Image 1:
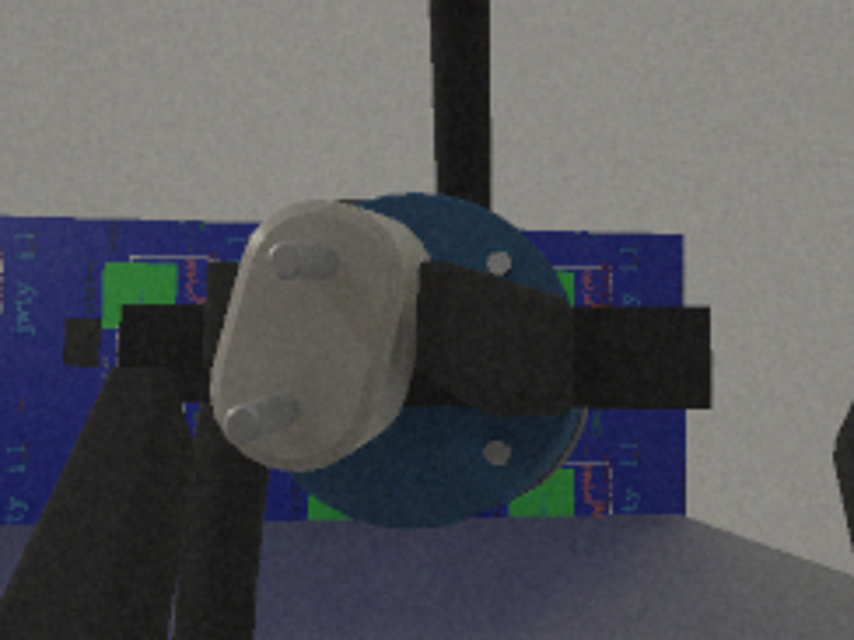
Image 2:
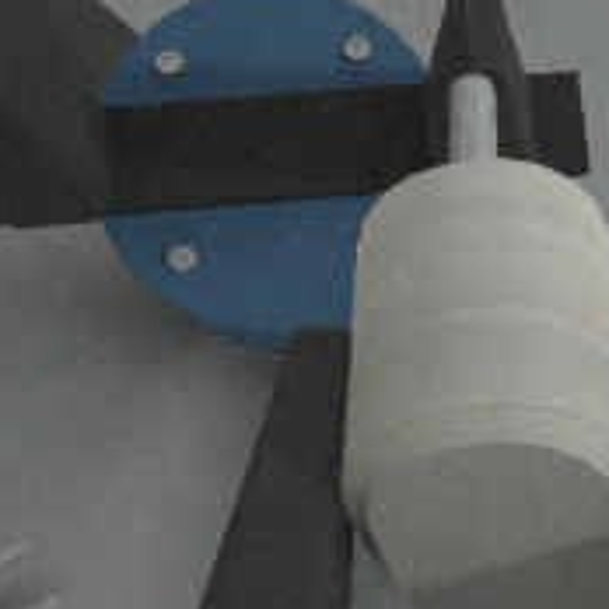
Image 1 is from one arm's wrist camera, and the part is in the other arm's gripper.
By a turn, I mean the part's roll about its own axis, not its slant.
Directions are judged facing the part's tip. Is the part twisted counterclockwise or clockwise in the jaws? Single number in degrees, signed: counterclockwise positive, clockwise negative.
-15
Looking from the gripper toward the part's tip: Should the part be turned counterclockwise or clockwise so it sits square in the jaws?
clockwise
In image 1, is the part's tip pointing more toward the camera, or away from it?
toward
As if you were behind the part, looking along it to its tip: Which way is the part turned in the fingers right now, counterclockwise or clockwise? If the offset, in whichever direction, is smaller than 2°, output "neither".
counterclockwise
